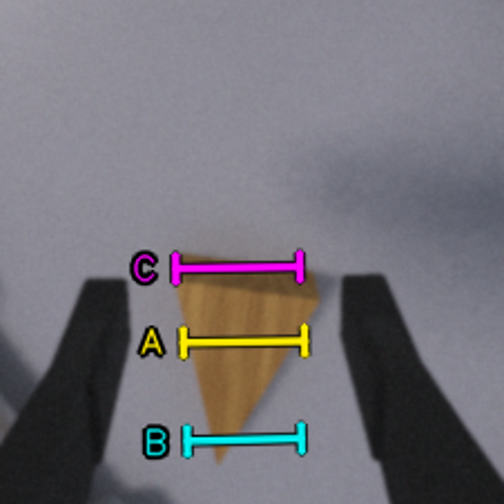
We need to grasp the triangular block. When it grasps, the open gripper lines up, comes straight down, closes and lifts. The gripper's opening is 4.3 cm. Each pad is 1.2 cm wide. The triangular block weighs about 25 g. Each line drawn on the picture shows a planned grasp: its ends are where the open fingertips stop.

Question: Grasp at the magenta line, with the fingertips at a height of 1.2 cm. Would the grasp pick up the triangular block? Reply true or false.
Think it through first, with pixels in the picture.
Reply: Open fingertips: [175, 268] and [299, 266]
Way in: a finger hits the triangular block at [304, 299].
Answer: false
